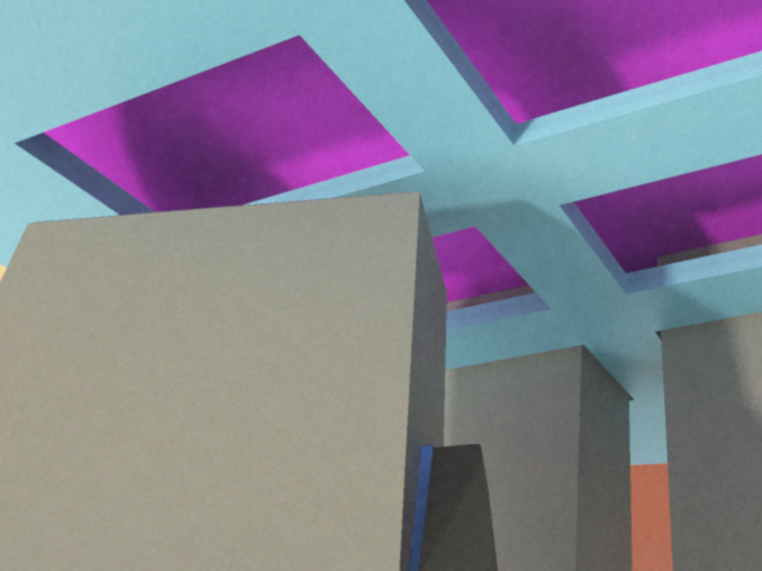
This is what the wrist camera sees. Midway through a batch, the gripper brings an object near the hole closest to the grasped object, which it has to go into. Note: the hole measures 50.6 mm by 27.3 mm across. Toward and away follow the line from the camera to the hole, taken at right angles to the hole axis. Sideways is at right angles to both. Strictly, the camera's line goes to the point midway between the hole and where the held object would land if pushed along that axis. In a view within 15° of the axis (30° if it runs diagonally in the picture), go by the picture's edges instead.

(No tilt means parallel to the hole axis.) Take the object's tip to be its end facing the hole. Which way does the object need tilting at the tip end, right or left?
Right
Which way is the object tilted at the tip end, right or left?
Left
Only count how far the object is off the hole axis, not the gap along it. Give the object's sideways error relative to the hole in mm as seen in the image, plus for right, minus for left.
+10 mm
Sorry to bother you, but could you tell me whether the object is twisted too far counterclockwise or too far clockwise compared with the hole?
Clockwise
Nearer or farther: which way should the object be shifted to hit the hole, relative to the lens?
Nearer
